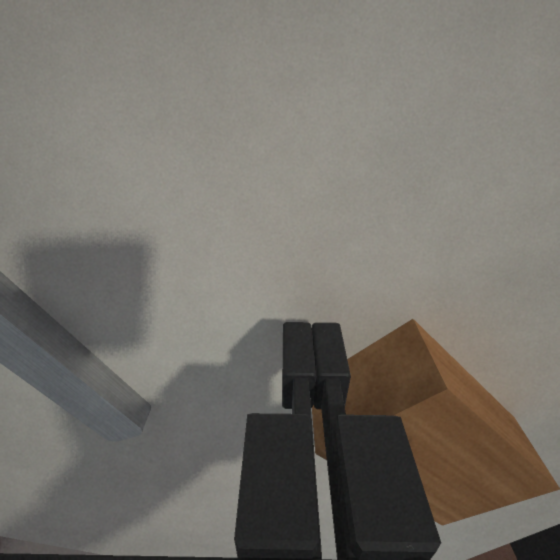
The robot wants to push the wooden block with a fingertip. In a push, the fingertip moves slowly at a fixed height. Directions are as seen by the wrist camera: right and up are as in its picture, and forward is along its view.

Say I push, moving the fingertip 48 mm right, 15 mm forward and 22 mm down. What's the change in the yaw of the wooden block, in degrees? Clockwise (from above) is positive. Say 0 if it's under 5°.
18

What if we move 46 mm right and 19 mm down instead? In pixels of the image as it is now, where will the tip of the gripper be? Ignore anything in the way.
[445, 394]

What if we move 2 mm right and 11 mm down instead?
[317, 370]

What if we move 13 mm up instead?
[310, 300]
